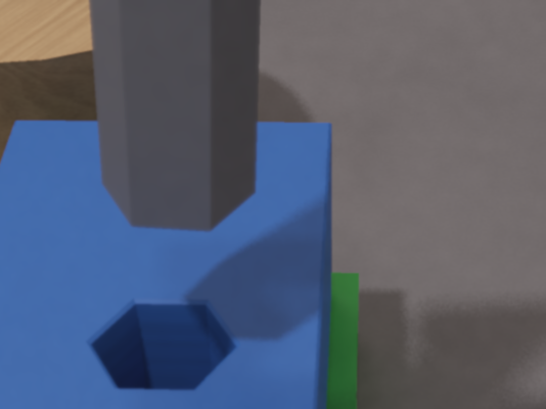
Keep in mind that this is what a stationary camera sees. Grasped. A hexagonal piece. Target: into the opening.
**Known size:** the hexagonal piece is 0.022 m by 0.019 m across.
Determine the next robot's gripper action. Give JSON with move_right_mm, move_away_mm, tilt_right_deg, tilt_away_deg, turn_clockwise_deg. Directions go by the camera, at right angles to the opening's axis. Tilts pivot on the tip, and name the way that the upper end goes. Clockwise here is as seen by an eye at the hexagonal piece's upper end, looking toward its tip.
{"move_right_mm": -4.7, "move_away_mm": 0.7, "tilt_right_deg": -3, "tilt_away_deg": 1, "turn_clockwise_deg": 0}
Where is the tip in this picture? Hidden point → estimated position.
(178, 190)
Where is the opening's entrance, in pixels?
(163, 342)
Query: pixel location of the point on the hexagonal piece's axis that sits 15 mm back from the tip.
(176, 99)
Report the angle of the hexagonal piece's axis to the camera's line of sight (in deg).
54
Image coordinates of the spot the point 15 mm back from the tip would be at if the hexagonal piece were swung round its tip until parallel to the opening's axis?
(169, 99)
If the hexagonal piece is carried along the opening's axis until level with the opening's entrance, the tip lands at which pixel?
(193, 342)
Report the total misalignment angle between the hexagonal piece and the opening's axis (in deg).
3
